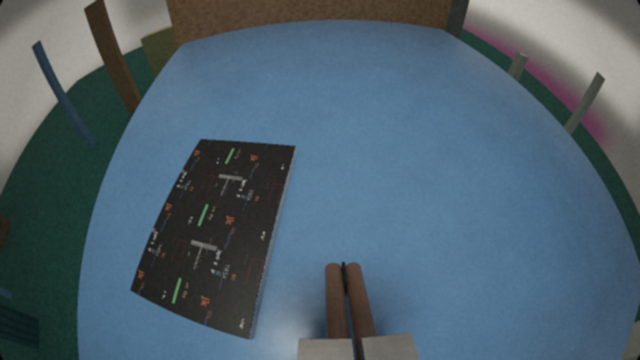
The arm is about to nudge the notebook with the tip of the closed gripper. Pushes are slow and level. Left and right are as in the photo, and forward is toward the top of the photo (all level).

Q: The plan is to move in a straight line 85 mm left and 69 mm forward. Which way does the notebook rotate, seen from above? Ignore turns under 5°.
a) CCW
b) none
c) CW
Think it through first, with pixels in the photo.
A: The push goes from [342, 268] to [229, 176].
In the photo, it goes mostly left.
The center of mass is at [214, 218].
The push's line passes above the center of mass.
Pushing left, above the center of mass, turns it counterclockwise.
Answer: a

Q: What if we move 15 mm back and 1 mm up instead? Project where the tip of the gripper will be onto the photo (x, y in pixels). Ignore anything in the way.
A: [343, 292]
